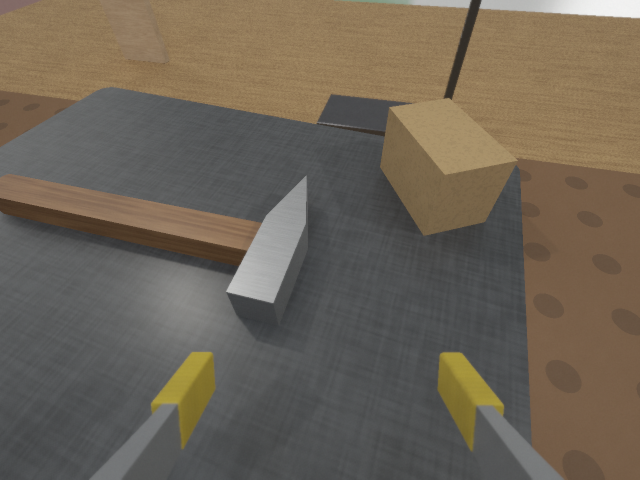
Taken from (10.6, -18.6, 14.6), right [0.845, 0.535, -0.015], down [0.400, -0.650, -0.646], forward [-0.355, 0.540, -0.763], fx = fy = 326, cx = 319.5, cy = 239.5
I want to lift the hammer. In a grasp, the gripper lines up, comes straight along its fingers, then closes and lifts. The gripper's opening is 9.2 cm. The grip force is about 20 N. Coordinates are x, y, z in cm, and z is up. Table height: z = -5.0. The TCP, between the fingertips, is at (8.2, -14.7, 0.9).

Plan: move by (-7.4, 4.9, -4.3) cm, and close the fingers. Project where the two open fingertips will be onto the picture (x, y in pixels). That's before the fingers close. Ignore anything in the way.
(202, 270) and (338, 270)

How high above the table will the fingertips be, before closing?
1.5 cm

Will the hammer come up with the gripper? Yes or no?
Yes

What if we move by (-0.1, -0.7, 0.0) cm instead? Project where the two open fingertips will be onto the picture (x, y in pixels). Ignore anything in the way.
(200, 383) and (428, 384)

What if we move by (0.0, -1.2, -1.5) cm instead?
(204, 406) and (419, 407)
